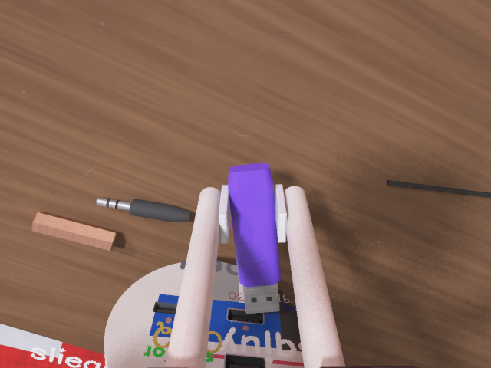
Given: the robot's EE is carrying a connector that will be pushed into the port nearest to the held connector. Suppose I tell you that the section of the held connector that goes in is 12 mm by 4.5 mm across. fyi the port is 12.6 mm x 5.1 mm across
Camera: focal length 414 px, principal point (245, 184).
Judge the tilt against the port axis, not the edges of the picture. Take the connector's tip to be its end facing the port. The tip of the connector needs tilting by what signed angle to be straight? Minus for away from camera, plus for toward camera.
-8°
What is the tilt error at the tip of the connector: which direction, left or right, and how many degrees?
Right, 15°
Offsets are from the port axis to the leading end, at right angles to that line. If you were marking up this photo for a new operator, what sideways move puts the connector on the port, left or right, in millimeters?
Left, 5 mm
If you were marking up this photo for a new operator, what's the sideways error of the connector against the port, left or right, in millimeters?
Right, 5 mm
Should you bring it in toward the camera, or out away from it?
In toward the camera
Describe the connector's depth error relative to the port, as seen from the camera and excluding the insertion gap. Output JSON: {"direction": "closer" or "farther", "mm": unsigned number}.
{"direction": "farther", "mm": 2}
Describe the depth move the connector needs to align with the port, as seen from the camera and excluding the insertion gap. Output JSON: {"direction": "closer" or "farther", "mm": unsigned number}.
{"direction": "closer", "mm": 2}
